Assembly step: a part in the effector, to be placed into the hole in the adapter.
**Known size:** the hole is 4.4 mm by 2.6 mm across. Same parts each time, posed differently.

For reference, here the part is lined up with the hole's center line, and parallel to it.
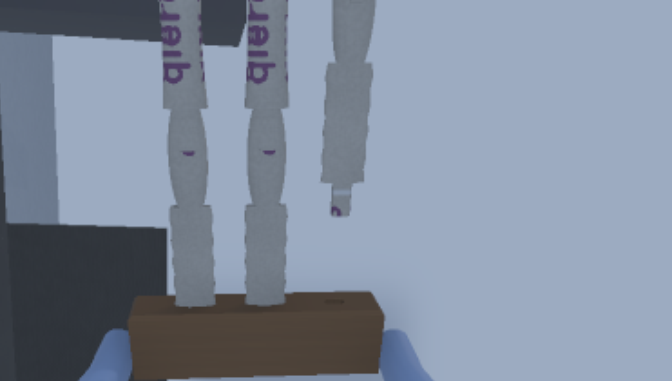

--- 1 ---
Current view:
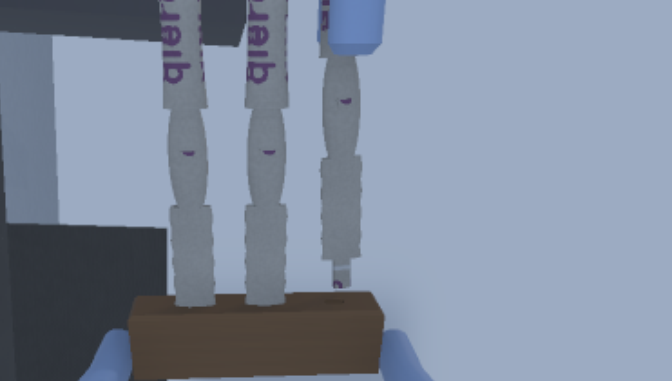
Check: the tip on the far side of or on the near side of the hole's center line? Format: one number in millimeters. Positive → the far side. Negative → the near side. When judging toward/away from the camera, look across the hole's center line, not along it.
5

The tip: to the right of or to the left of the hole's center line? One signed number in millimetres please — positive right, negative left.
1

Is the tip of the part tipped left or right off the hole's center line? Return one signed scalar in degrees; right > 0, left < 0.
4
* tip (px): [341, 286]
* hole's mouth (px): [334, 301]

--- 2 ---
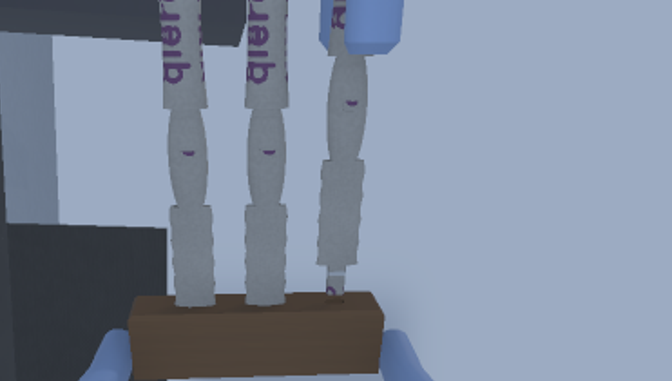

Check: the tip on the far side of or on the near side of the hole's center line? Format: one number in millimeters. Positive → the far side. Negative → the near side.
0

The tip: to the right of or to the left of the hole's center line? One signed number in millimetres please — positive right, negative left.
0

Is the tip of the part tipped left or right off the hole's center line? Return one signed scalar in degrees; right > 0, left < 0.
0
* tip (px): [334, 293]
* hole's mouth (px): [334, 301]

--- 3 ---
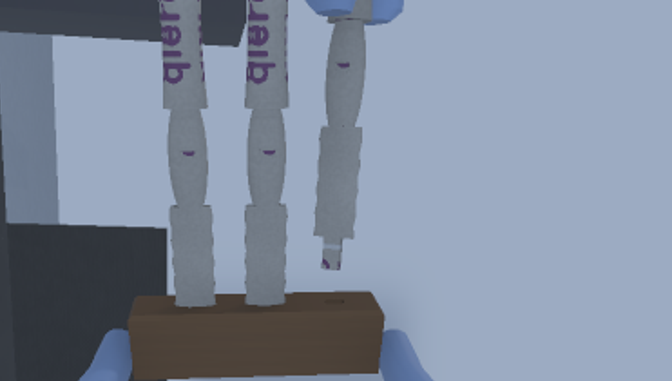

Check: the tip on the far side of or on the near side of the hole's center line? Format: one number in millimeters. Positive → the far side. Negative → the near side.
-2

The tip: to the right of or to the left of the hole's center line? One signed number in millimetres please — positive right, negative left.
-1

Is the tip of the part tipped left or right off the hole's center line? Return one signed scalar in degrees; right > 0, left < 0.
-1
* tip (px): [331, 268]
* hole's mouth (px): [334, 301]

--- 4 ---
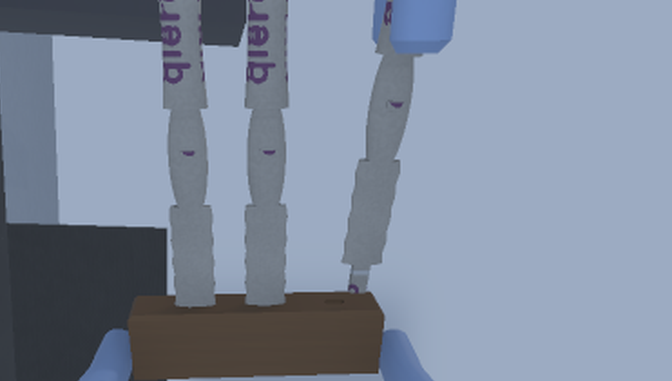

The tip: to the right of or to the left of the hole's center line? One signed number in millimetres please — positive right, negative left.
5

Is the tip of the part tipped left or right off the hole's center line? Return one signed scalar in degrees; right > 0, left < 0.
-5
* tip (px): [356, 290]
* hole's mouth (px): [334, 301]

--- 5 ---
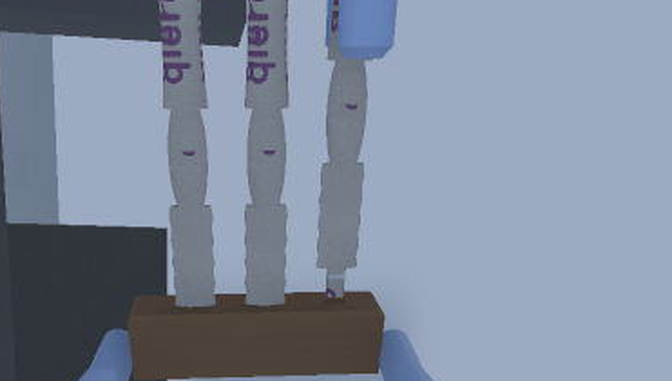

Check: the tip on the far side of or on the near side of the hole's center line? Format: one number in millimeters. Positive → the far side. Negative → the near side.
0

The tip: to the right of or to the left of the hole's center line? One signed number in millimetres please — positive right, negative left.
0

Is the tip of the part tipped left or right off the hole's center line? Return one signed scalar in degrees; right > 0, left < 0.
0
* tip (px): [334, 295]
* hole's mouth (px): [334, 301]

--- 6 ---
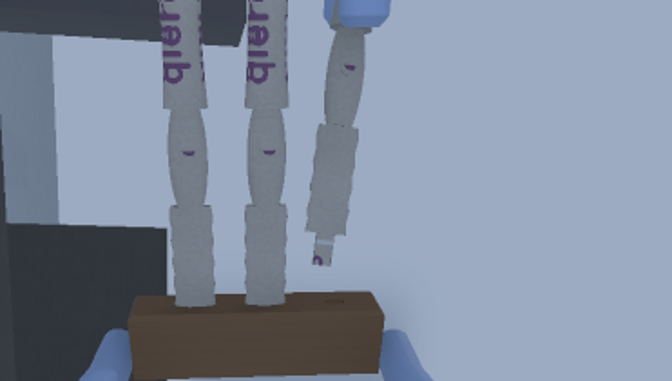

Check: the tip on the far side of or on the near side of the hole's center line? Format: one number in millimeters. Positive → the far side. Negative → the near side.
-1

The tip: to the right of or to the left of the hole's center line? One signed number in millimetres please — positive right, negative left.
-3

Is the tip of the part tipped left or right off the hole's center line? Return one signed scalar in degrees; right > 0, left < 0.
-4
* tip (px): [321, 265]
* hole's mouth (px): [334, 301]

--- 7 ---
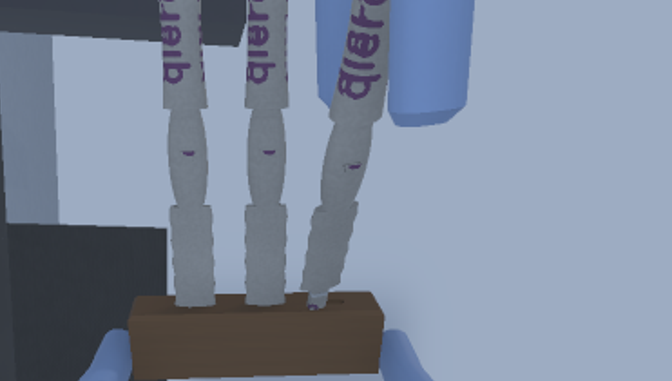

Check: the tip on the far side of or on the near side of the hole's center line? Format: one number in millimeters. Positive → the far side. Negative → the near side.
-5

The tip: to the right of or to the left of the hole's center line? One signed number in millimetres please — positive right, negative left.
-4

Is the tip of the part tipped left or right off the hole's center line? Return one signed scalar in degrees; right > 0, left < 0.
-6
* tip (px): [316, 305]
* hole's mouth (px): [334, 301]
